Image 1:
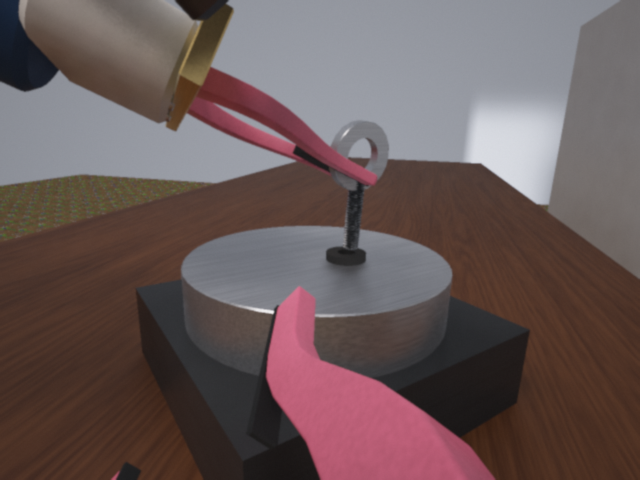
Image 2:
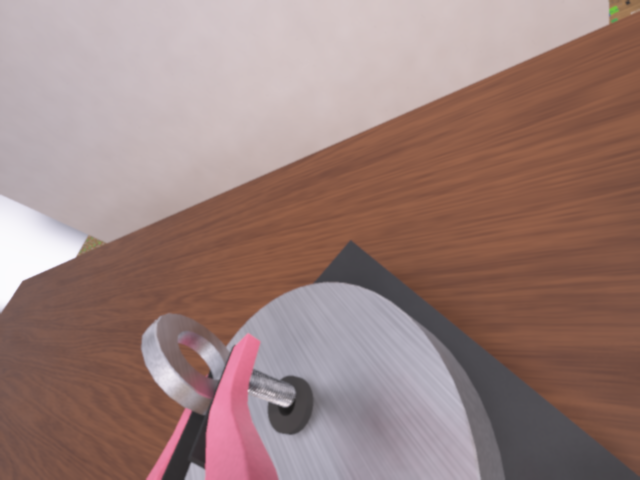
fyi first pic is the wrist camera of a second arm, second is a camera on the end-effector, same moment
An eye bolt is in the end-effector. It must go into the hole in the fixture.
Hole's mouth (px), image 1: [346, 252]
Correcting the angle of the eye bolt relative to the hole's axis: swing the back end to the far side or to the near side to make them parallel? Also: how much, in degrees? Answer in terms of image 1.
Far side, 6°
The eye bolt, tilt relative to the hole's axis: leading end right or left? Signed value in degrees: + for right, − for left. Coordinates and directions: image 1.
-3
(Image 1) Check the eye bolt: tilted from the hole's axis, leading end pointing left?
Yes
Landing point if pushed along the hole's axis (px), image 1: [349, 254]
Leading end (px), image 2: [287, 395]
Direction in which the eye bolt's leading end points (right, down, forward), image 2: [0.50, 0.55, 0.67]
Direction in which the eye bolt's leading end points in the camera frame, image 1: [-0.07, 0.92, 0.38]
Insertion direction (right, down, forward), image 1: [-0.03, 0.96, 0.27]
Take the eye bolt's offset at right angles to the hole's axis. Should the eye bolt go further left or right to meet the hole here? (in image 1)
left
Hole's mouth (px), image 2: [286, 403]
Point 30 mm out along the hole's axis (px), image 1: [348, 193]
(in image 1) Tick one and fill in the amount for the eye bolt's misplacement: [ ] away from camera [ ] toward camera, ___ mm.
Toward camera, 4 mm
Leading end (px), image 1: [350, 246]
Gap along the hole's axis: 4 mm
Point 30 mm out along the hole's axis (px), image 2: [225, 390]
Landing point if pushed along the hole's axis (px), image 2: [293, 397]
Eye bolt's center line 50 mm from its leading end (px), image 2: [182, 354]
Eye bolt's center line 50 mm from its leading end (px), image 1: [360, 145]
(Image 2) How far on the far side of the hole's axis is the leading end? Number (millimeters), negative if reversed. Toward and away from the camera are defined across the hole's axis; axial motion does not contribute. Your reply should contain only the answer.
-3
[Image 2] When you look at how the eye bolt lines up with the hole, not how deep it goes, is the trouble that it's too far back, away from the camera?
No
